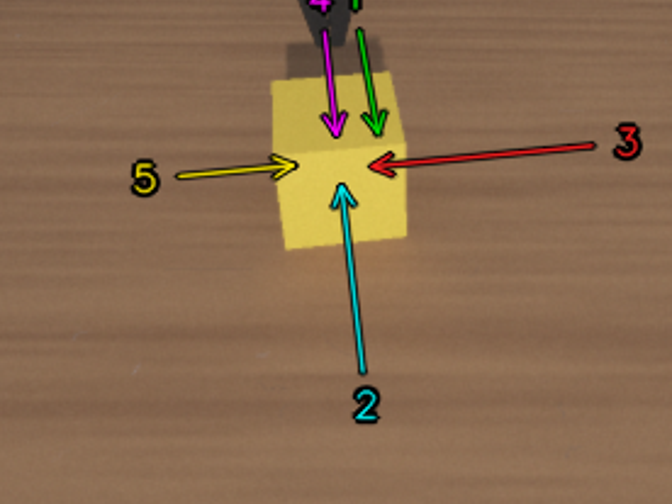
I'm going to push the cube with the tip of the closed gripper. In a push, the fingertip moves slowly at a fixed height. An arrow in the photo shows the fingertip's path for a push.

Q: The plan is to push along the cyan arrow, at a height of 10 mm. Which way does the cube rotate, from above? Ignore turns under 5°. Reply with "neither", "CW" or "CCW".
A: neither
